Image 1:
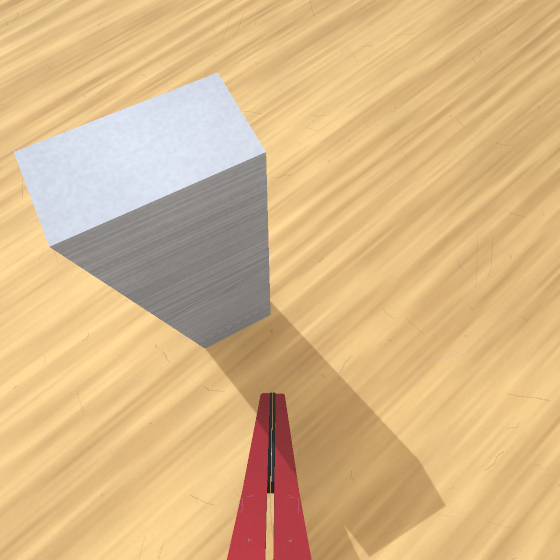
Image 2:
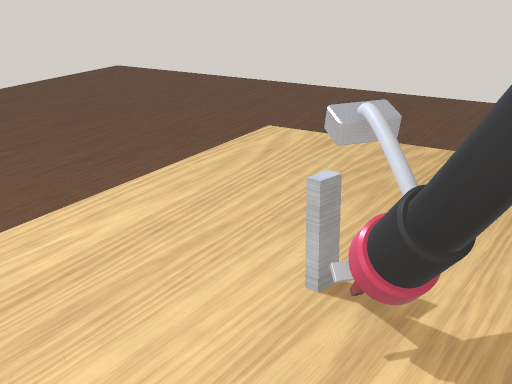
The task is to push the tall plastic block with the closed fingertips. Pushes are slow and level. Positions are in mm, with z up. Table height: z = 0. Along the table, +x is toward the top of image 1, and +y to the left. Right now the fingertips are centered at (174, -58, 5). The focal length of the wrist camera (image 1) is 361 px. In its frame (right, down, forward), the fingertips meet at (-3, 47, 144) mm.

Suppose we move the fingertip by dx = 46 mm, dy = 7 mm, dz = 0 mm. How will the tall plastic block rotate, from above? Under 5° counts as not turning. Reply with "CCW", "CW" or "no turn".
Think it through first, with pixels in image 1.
The push goes from (272, 398) to (258, 287).
In image 1, it goes mostly up.
The center of mass is at (208, 275). Projected to the push's height, it's at (228, 312).
The push's line passes right of the center of mass.
Pushing up, right of the center of mass, turns it counterclockwise.
Answer: CCW
